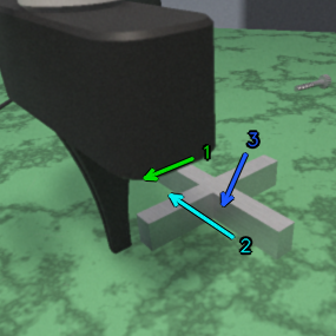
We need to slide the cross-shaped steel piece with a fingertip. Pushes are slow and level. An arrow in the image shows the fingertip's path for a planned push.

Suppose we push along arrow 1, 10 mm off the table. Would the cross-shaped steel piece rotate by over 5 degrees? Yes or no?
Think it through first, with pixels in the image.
The push goes from (192, 158) to (145, 178).
In the image, it goes mostly left.
The center of mass is at (214, 197).
The push's line passes above the center of mass.
Pushing left, above the center of mass, turns it counterclockwise.
Answer: Yes
